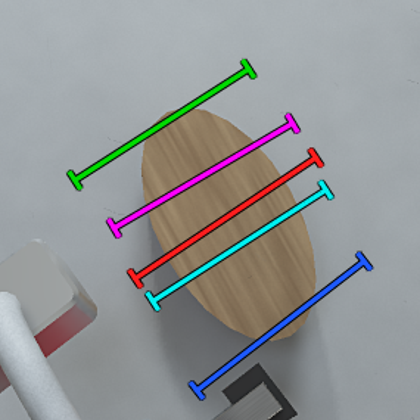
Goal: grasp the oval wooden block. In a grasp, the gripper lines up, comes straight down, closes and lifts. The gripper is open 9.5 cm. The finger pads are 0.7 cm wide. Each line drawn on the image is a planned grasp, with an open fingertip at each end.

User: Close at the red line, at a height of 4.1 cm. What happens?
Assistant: It's held firmly, and lifts cleanly.
